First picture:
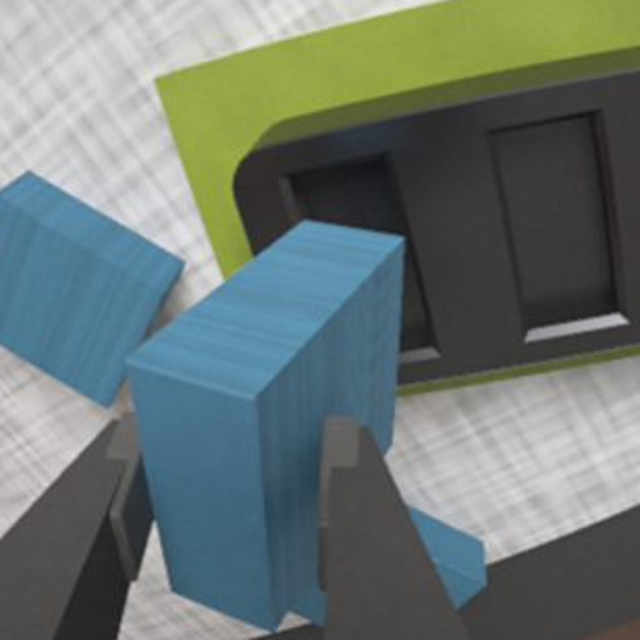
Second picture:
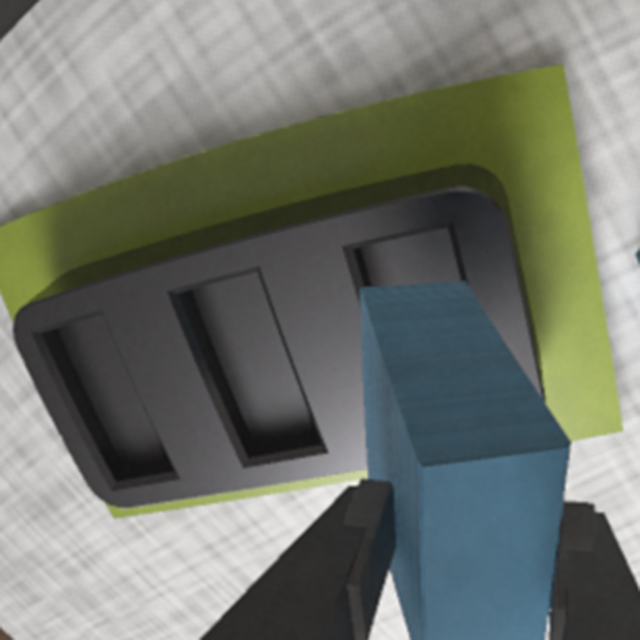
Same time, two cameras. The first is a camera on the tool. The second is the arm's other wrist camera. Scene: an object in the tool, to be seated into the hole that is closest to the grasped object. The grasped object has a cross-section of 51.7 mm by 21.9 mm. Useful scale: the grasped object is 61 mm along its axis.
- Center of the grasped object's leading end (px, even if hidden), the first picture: [352, 337]
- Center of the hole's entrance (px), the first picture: [362, 270]
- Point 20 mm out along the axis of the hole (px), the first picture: [354, 307]
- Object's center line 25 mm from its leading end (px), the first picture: [301, 397]
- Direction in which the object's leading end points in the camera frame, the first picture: [0.39, -0.41, 0.82]
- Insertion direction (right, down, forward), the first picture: [0.11, -0.46, 0.88]
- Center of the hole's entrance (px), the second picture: [425, 338]
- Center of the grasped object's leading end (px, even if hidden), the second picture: [411, 391]
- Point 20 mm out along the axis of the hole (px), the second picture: [418, 375]
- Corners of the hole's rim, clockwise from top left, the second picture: [351, 251], [447, 230], [494, 416], [408, 432]
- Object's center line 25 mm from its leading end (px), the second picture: [437, 457]
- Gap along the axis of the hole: 30.5 mm
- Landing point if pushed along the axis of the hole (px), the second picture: [423, 332]
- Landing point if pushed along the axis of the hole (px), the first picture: [364, 276]
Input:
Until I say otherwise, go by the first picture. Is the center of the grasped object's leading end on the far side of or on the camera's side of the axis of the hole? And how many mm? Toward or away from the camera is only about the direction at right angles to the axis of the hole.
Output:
1.7 mm to the far side
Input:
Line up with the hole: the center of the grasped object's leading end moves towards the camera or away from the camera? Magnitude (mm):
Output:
1.7 mm towards
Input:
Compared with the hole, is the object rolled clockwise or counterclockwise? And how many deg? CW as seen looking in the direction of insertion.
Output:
16 deg clockwise
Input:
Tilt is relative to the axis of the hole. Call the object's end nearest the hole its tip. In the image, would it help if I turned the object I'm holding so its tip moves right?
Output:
No
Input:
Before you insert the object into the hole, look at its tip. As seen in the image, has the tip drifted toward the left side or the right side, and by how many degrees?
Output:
The right side, 17 degrees
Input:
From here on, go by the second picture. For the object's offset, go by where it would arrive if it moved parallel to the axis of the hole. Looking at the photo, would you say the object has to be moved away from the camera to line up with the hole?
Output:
Yes
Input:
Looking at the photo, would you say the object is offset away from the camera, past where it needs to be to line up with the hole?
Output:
No
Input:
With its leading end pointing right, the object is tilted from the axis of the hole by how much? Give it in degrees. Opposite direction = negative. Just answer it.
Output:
-17
